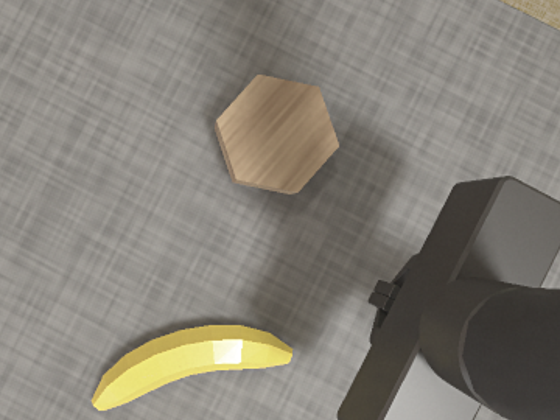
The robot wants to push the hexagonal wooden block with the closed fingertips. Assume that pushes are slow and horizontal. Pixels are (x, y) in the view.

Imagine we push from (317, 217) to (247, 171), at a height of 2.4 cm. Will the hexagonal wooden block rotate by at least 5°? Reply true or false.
true
